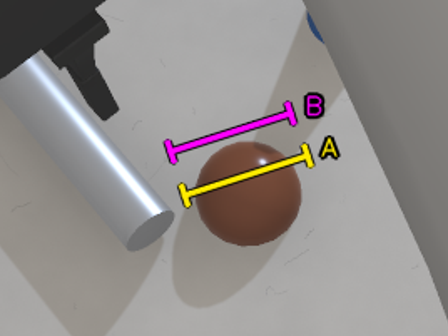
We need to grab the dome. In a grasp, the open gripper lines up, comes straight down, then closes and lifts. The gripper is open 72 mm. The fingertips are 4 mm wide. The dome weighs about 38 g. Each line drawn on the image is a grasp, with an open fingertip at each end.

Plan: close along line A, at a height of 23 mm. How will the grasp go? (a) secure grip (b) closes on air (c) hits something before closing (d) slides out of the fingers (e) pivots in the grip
d
